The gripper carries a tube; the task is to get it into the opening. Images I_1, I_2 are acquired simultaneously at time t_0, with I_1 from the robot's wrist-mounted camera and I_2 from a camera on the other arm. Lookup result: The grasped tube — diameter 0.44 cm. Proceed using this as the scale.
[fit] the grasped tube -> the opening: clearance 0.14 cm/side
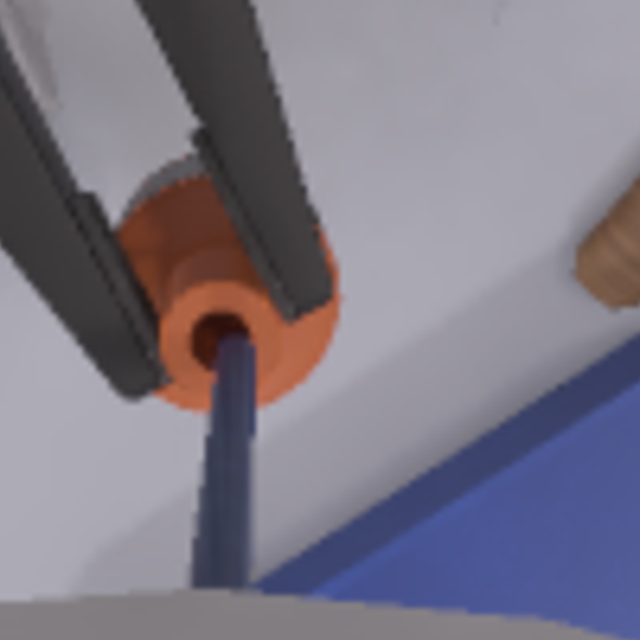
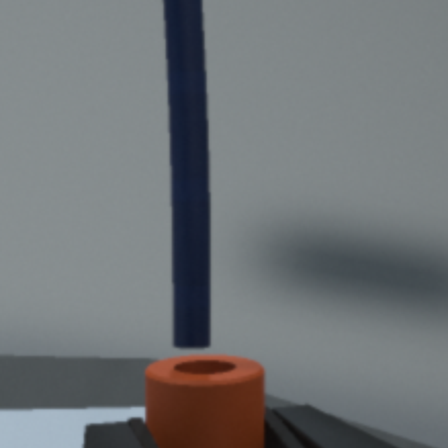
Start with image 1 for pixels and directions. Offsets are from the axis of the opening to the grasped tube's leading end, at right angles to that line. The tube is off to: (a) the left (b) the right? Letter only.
b
